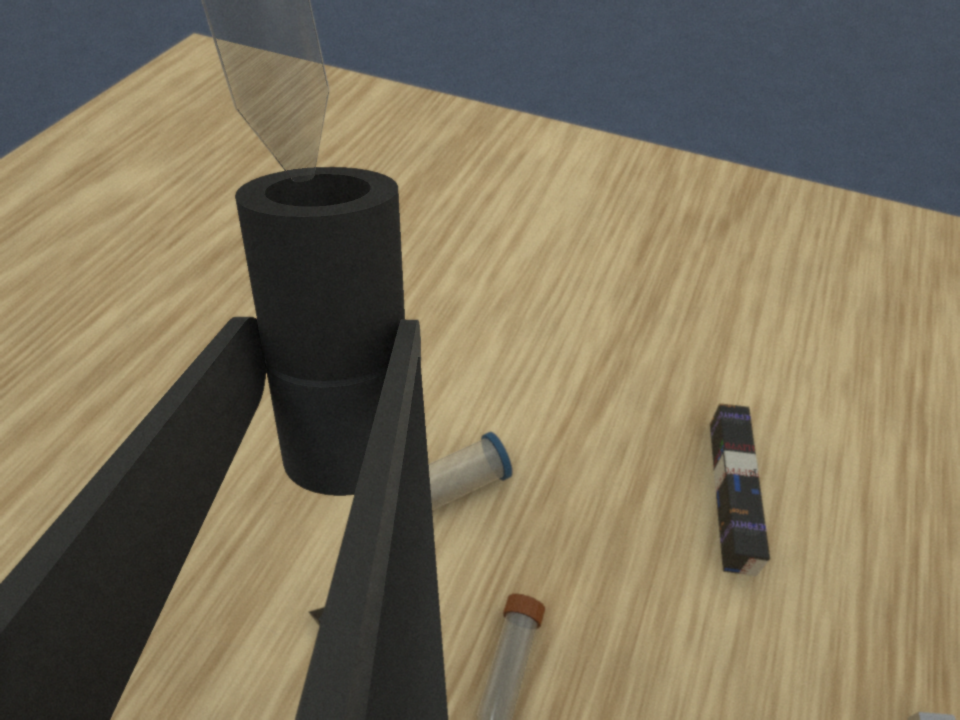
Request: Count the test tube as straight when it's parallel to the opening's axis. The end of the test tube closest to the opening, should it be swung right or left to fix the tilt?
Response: It should be swung left.
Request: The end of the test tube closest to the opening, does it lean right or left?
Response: It leans right.
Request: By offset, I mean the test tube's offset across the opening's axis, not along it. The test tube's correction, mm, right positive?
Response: 2.7 mm
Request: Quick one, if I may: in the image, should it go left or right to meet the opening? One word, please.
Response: right
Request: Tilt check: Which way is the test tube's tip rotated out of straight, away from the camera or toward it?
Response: The tip is rotated 6° away from the camera.
